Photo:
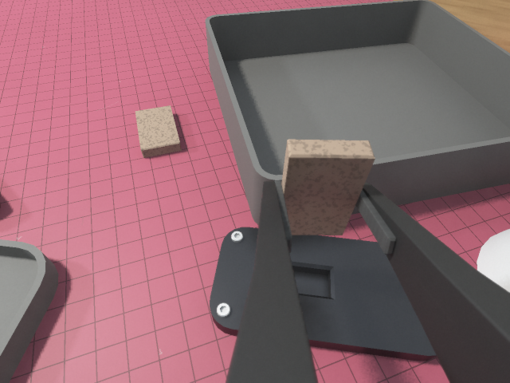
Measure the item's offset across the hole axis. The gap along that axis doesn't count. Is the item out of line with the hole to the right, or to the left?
left
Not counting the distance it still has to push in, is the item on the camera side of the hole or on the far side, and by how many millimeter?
On the far side, 3.9 mm.
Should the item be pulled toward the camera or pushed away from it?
pulled
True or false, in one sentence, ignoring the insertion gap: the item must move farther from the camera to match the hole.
False, it must not move farther from the camera.
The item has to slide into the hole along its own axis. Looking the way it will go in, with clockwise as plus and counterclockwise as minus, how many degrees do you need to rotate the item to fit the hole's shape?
+7°
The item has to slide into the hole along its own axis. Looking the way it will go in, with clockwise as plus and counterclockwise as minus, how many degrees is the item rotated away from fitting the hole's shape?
-7°
